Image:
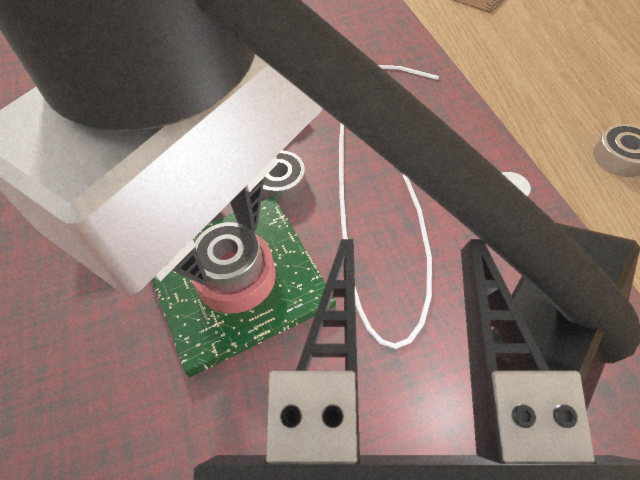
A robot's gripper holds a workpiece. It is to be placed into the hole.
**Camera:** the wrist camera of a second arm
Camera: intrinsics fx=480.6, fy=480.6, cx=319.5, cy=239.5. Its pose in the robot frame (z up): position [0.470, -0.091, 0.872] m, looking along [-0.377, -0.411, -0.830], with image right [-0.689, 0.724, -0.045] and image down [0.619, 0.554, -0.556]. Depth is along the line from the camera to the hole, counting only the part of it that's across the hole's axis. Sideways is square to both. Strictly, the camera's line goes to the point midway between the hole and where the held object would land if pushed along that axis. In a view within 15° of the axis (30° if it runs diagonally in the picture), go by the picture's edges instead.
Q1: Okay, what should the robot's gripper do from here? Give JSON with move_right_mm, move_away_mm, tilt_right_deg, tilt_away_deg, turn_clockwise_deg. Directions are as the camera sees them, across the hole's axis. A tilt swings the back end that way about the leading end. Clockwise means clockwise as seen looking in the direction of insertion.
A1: {"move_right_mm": 0.0, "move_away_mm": 0.1, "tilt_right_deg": 0, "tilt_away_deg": 0, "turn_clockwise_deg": 0}

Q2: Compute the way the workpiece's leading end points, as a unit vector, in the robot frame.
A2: [0.01, 0.00, -1.00]

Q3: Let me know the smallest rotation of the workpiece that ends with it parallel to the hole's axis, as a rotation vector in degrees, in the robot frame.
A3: [0, 0, 0]

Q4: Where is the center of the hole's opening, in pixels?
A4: (230,263)

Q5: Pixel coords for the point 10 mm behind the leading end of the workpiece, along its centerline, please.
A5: (225,250)

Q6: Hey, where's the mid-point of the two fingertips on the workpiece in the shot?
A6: (224,251)

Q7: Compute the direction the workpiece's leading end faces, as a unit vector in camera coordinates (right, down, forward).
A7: [0.04, 0.56, 0.83]

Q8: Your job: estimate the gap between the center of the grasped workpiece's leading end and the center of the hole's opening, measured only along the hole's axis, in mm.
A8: 0.2 mm

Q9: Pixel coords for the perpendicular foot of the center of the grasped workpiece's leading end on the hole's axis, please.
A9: (230,262)

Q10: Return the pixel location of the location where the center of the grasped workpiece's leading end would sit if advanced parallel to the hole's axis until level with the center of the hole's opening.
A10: (230,263)

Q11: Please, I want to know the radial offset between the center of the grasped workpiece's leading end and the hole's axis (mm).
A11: 0.1 mm
